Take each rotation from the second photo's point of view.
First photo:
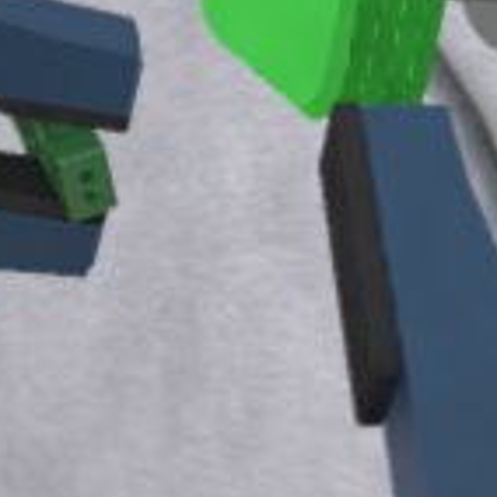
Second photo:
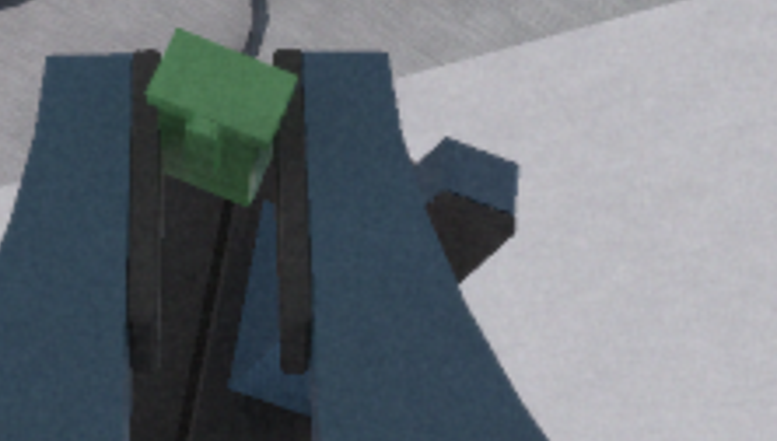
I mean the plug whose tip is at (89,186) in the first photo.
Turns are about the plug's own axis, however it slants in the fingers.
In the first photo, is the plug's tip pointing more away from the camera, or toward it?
toward

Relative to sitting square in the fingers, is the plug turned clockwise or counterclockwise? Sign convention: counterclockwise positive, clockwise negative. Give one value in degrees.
-24

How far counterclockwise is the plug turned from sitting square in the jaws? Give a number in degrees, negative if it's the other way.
-24
